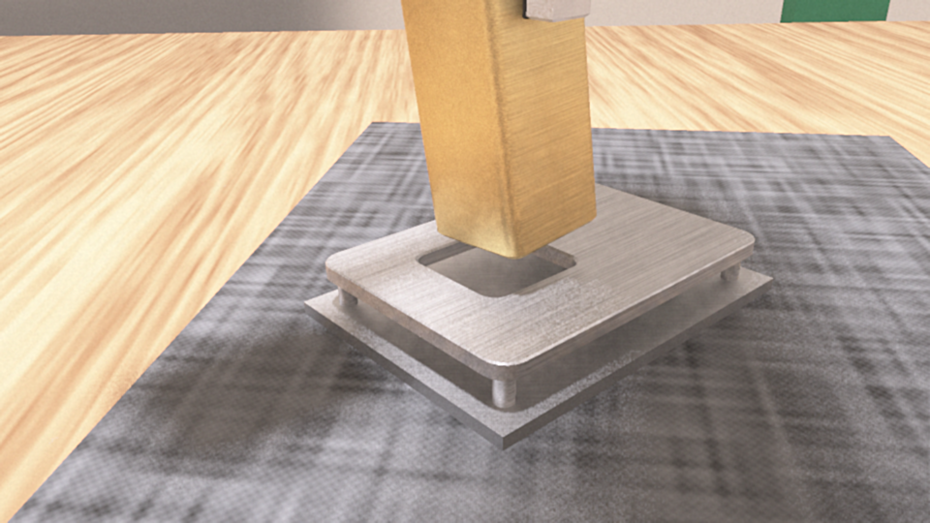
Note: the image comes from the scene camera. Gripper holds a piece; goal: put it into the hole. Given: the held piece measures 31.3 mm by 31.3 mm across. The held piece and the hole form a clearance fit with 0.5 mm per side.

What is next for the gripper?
Tilt the piece's top 7 degrees right, pivoting on its leading end. Move the piece 5.1 mm left and 1.4 mm farther from the camera. Then push it straight in.
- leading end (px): [516, 226]
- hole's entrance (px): [496, 259]
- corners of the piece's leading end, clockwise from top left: [438, 234], [516, 197], [596, 218], [516, 261]
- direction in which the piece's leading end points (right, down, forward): [0.13, 0.90, 0.43]
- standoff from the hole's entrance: 10.0 mm
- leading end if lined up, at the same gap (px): [496, 224]
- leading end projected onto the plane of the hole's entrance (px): [515, 261]
